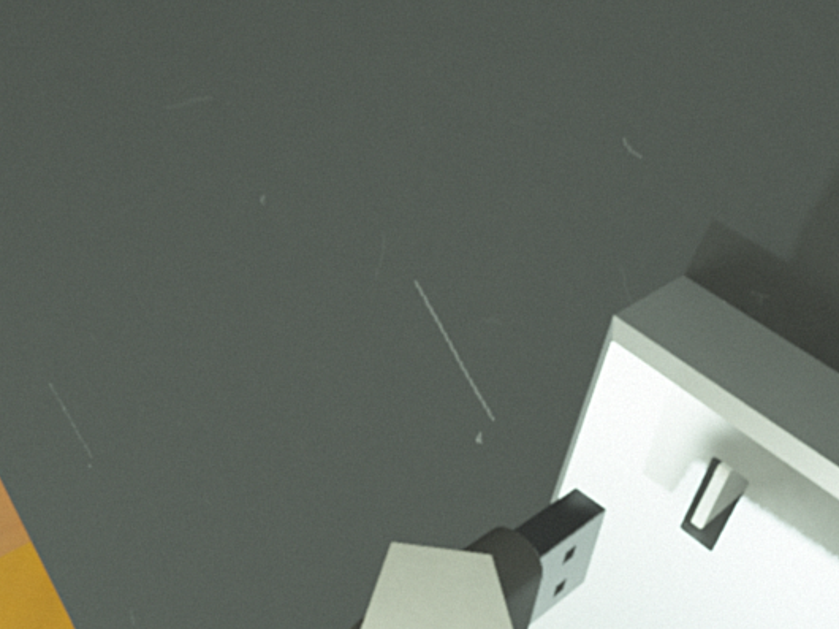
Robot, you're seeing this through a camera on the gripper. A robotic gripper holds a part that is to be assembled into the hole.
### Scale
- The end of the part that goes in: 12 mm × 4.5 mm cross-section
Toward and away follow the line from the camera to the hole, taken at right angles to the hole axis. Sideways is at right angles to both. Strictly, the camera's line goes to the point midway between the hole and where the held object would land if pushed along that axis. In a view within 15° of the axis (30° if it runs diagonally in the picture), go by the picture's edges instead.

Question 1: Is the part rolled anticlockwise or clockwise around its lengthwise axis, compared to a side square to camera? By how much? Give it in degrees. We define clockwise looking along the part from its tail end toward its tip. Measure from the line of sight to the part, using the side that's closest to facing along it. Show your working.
Across its tip, its midline runs from [565, 523] to [596, 546]
Square to the camera, that would run from [568, 518] to [593, 551]
So it's rolled about 25° anticlockwise
Answer: Anticlockwise, 25°
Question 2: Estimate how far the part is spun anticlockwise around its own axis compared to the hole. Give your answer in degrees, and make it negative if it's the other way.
+4
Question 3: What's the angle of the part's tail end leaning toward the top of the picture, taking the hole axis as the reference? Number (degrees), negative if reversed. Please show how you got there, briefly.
Tip at [580, 535]
10 mm back along its center line: [522, 578]
If it were straight, that would be at [521, 580]
The difference has a component of 1.0 px toward the top of the picture
At about 9.64 px/mm, that's 1.0 / 9.64 = 0.1 mm
Its tail end leans asin(0.1 / 10) = 1° that way, so its tip points toward the bottom of the picture
Answer: +1
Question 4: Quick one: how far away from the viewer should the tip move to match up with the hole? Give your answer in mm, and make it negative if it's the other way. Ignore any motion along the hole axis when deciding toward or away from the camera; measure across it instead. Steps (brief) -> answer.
Tip at [580, 535], hole at [712, 505]
Gap along the axis ≈ 12.0 mm
Pushed straight in, it lands at [644, 486]
Its miss has a component of 39.8 px away from the viewer
Scale that way ≈ 6.08 px/mm
Offset = 39.8 / 6.08 = 6.5 mm
Answer: -6.5
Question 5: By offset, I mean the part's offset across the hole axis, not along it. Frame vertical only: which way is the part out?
Toward the top
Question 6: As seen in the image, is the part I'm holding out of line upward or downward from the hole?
upward
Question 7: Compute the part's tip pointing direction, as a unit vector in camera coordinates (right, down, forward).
[0.69, -0.38, 0.61]
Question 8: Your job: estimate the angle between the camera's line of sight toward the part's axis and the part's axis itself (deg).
50°
